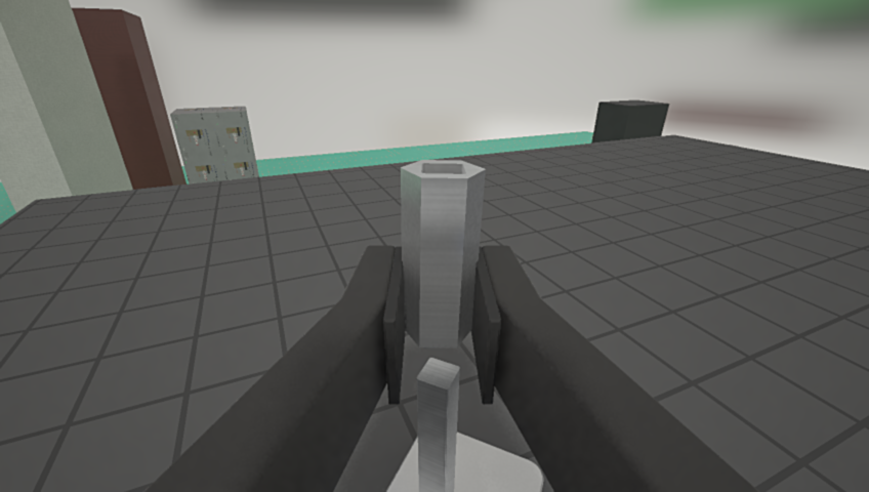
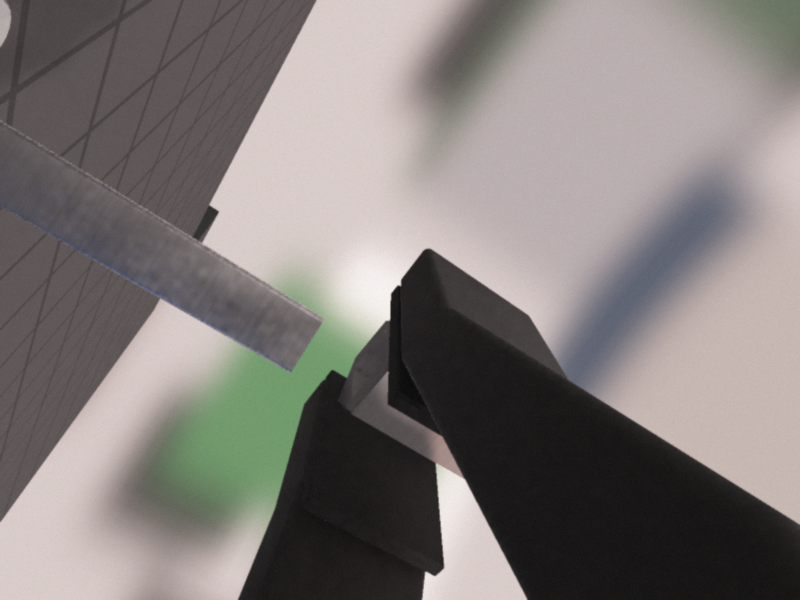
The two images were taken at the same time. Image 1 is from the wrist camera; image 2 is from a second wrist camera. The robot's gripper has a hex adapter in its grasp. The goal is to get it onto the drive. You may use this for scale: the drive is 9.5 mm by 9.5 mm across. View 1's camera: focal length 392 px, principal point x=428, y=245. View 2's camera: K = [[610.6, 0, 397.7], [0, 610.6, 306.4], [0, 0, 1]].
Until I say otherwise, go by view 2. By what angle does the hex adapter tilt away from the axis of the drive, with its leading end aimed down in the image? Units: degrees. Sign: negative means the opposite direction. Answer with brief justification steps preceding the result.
Leading end at x=369, y=363
10 mm back along its center line: x=416, y=392
If it were straight, that would be at x=417, y=392
The difference has a component of 0.4 px down in the image
At about 5.85 px/mm, that's 0.4 / 5.85 = 0.1 mm
Its rear end leans asin(0.1 / 10) = 1° that way, so its leading end points up in the image
Answer: -1
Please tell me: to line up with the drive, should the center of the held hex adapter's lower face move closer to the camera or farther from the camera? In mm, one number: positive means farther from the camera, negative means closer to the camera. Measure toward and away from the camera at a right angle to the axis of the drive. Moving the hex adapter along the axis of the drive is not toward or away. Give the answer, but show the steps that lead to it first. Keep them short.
View 2: leading end at x=369, y=363, drive at x=304, y=342
View 1: leading end at x=437, y=328, drive at x=438, y=372
Let g be the gap along the axis, d the offset away from view 2's camera, and s the offset downward in view 2
s ≈ -2.4 mm
In view 2 it looks 11.1 mm out along the axis: 0.99 g - 0.16 d = 11.1
In view 1 it looks 11.6 mm out along the axis: 0.72 g + 0.62 d - 0.31 s = 11.6
Solving: g = 11.8 mm, d = 3.8 mm
Answer: -3.8
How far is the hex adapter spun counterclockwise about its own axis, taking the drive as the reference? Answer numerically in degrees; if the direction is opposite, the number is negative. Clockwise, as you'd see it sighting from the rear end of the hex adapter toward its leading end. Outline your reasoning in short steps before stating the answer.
Across its leading end, its midline runs from x=338, y=399 to x=401, y=324
Matched to the drive, that would run from x=339, y=410 to x=398, y=317
So it's rolled about 25° counterclockwise
Answer: +25
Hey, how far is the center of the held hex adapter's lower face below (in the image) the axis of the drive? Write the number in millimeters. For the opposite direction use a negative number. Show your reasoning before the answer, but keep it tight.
Leading end at x=369, y=363, drive at x=304, y=342
Gap along the axis ≈ 11.8 mm
Pushed straight on, it lands at x=309, y=327
Its miss has a component of 15.3 px up in the image
Scale that way ≈ 6.32 px/mm
Offset = 15.3 / 6.32 = 2.4 mm
Answer: -2.4
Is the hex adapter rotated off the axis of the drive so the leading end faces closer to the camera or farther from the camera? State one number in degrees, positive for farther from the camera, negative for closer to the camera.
-1
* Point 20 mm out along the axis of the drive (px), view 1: x=439, y=313
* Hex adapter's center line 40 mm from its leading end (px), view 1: x=442, y=189
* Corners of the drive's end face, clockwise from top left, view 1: x=430, y=357, x=460, y=366, x=447, y=390, x=415, y=378
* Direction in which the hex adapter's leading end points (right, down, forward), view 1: [-0.02, 0.91, 0.42]
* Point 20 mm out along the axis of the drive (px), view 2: x=408, y=403
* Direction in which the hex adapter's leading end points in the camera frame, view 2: [-0.80, -0.53, -0.28]
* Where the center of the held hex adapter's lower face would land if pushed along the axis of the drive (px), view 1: x=437, y=361
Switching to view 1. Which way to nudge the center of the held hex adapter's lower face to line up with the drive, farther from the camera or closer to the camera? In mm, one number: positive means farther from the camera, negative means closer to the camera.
-4.5
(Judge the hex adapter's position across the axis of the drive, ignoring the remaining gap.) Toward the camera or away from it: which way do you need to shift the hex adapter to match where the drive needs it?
Toward
